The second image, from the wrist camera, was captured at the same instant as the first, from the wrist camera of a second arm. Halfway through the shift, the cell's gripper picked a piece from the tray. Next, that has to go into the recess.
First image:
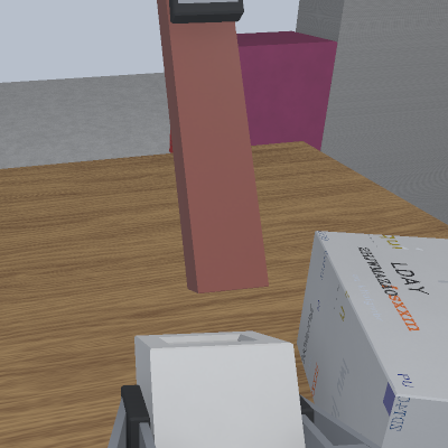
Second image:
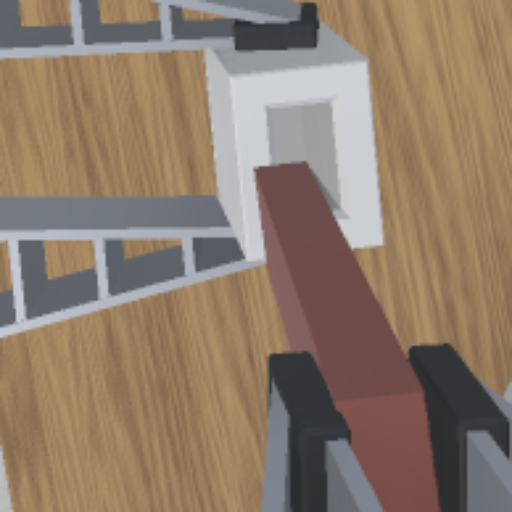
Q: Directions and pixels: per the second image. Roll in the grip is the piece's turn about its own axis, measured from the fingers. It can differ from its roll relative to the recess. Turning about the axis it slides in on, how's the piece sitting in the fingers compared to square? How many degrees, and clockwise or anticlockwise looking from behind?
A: 6 degrees anticlockwise
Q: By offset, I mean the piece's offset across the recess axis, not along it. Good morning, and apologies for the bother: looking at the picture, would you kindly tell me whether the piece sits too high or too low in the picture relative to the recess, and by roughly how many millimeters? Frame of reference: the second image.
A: Too low, by 4.9 mm
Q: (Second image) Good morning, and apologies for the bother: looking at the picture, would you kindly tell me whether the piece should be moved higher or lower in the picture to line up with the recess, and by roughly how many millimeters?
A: Higher, by 4.9 mm
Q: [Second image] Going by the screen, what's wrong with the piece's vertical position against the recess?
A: It's low
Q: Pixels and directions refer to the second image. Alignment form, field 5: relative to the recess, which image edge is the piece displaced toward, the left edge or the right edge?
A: Left edge
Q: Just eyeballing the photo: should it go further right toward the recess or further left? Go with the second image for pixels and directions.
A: It should go further right.
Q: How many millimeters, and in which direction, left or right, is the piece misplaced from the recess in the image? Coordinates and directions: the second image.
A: 6.7 mm, left
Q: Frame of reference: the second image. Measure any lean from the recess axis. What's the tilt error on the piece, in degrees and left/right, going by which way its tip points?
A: 6° right
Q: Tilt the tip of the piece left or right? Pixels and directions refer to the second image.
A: Left
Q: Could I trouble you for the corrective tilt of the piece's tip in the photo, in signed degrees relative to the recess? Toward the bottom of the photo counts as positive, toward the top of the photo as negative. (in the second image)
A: -3°
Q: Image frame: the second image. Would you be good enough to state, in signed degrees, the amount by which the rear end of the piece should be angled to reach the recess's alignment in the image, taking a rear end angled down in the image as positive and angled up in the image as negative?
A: +3°
